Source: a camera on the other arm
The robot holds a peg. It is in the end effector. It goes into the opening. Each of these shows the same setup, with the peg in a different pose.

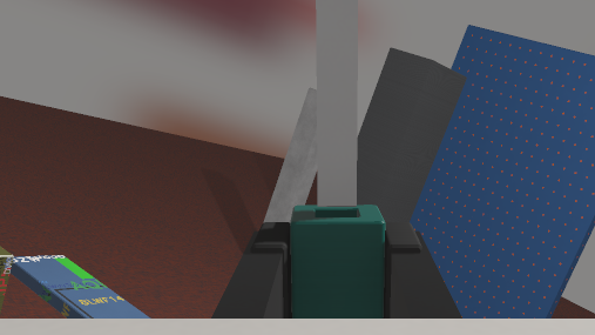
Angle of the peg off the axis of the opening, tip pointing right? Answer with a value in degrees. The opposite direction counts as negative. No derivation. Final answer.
0

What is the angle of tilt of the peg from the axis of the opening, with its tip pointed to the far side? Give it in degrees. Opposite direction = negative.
0

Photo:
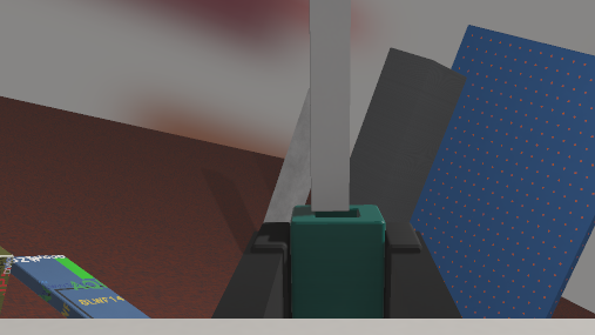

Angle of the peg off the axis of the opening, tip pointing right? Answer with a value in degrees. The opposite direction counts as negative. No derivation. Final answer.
0

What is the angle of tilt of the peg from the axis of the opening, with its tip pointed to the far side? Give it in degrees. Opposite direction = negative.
0

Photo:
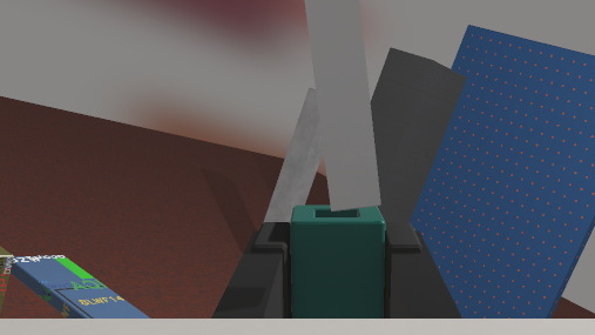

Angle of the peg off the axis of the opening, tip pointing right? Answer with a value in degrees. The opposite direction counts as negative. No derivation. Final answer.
+7

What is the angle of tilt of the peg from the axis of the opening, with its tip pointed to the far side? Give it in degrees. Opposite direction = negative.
0
